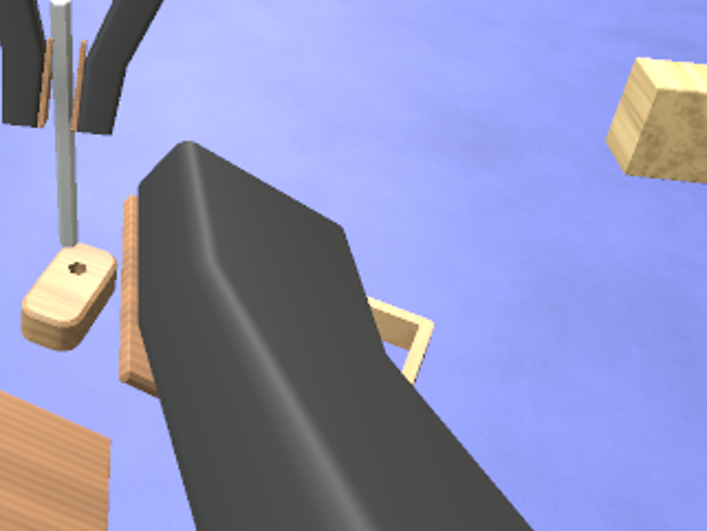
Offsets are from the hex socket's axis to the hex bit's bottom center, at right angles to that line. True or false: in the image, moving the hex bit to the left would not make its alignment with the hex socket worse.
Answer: False

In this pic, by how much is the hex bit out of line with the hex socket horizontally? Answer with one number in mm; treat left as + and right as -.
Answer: +3.1 mm

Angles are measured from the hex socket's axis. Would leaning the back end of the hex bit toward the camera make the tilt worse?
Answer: No

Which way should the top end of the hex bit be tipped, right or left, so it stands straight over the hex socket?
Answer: It should be tipped right.

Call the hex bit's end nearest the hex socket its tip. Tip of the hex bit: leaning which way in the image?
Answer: Right

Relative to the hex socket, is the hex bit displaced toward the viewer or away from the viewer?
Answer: Away from the viewer

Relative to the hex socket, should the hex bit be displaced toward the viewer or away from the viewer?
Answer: Toward the viewer
